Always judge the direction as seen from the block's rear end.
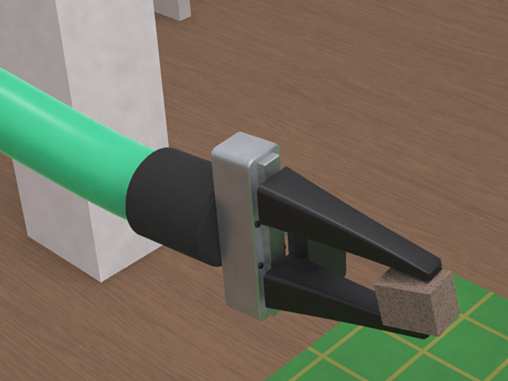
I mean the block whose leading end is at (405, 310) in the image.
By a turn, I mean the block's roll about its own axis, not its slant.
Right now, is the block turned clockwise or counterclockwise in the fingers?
Clockwise
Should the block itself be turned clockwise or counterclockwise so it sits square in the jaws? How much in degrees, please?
Counterclockwise, 12°
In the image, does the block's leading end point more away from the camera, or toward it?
Toward
